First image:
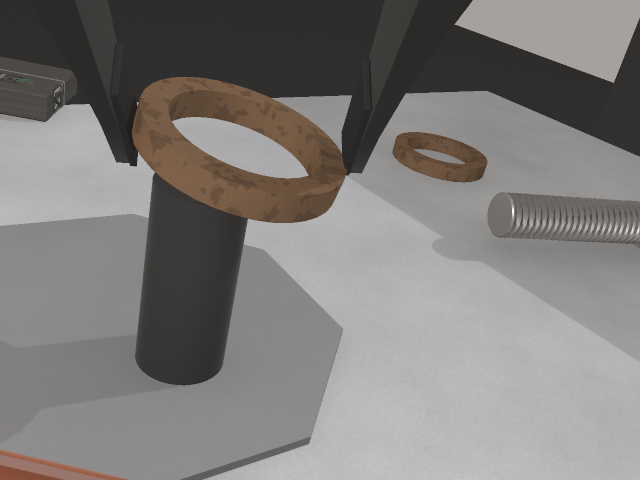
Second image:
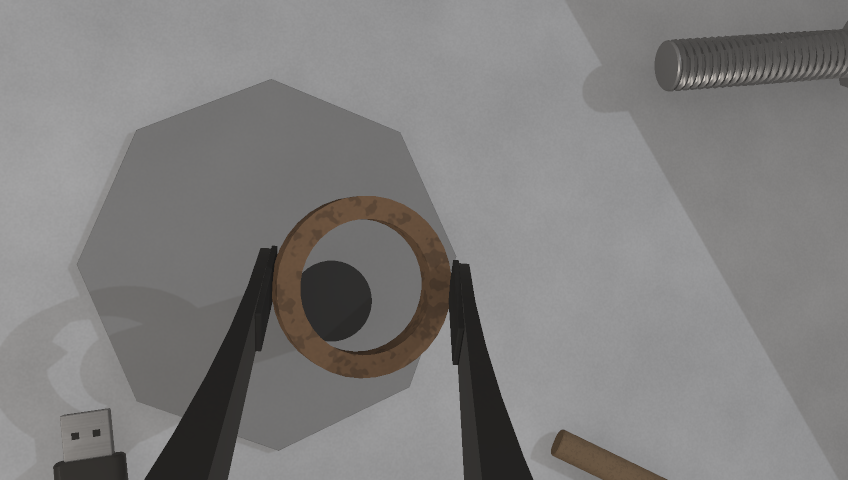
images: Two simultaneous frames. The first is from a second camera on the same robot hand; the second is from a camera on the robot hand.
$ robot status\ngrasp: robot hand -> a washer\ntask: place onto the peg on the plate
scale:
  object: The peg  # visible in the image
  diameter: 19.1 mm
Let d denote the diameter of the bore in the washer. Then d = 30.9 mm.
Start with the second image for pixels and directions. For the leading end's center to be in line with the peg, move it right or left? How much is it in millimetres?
Left, 6 mm
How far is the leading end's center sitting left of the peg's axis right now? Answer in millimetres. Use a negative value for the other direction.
-6
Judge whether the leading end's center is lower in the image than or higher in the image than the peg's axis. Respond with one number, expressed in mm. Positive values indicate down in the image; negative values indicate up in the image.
-3
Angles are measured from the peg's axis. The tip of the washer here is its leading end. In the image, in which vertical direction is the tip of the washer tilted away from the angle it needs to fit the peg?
Up
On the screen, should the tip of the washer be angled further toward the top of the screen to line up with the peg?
No
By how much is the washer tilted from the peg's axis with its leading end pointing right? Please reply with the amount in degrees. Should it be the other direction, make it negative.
-10
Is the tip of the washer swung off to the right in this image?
No.
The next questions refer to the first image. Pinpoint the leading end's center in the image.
(237,159)
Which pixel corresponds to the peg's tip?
(203,183)
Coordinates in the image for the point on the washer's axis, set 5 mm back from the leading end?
(245,137)
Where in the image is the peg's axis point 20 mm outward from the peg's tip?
(217,82)
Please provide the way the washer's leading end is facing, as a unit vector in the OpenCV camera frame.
[-0.38, 0.78, 0.51]
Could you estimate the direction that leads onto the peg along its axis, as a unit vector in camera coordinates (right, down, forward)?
[-0.20, 0.87, 0.45]
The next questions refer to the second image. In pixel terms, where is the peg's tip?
(331,300)
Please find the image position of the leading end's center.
(359,285)
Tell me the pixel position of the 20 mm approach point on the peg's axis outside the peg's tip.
(339,296)
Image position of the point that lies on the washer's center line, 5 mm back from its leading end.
(365,286)
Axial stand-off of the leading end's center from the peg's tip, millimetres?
4 mm
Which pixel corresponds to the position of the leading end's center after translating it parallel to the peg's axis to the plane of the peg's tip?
(357,286)
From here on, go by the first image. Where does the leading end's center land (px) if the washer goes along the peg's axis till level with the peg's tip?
(234,179)
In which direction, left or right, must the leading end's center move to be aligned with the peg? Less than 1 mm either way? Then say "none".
Left
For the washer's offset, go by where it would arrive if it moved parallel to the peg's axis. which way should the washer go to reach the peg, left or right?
left
